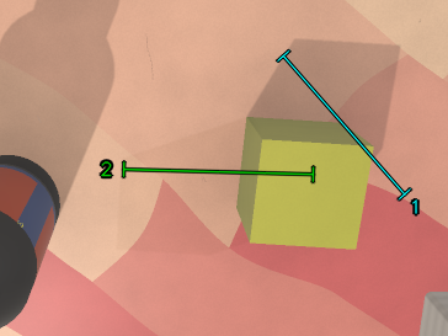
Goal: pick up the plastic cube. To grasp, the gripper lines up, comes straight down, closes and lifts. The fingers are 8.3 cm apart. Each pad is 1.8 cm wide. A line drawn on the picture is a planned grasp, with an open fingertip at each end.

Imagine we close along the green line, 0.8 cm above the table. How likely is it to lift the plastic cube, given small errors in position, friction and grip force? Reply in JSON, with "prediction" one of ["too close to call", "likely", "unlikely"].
{"prediction": "unlikely"}
